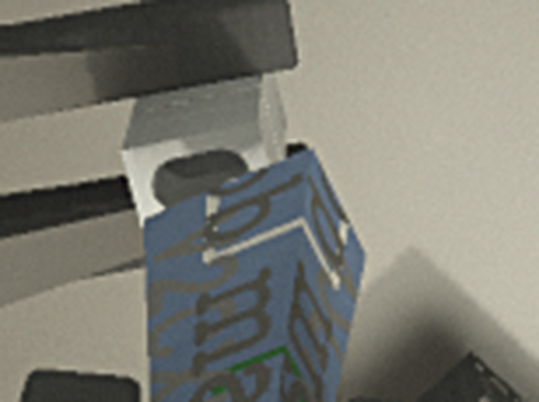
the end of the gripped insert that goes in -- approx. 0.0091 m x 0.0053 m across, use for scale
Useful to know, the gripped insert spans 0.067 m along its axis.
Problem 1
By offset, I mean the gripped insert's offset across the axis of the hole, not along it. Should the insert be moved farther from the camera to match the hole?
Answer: Yes
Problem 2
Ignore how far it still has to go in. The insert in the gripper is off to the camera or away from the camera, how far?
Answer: To the camera, 2 mm.
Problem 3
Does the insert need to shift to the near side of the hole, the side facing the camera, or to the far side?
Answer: far
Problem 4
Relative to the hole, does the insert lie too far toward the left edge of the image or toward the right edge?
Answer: It lies too far toward the right edge.
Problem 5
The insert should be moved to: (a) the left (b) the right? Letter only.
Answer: a
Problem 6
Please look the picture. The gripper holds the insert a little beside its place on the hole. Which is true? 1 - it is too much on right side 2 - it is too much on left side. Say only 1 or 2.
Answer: 1
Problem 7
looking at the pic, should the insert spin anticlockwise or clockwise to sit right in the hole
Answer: clockwise
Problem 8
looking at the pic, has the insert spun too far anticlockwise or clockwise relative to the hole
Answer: anticlockwise
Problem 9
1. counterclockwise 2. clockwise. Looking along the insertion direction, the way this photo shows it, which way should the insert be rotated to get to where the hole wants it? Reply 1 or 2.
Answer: 2
